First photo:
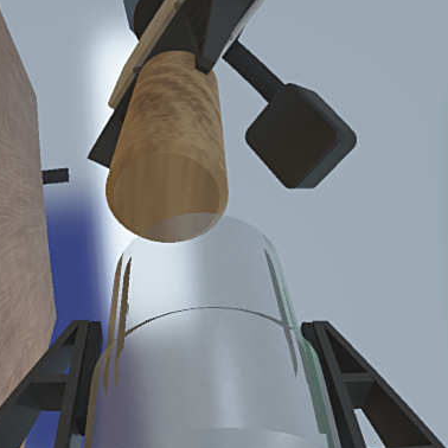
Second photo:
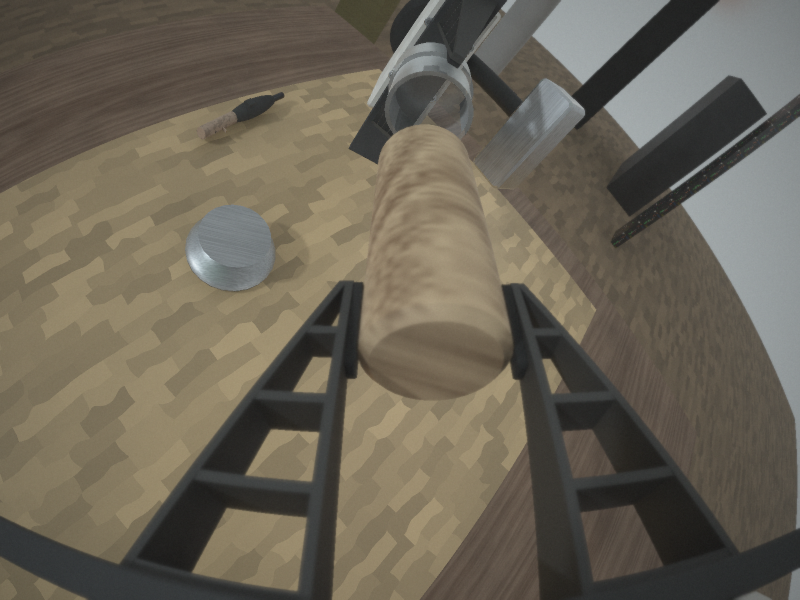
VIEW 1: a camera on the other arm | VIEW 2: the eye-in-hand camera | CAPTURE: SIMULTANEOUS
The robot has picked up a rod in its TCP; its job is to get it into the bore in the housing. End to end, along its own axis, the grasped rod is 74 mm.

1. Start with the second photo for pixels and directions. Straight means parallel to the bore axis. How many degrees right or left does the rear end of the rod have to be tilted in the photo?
4° left.
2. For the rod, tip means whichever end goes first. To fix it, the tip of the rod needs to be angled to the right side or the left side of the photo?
It needs to be angled to the right side.
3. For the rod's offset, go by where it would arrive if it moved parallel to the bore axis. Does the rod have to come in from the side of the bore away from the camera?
Yes
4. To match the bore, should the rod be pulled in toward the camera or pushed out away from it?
Pulled in
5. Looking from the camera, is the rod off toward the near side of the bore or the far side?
Far side
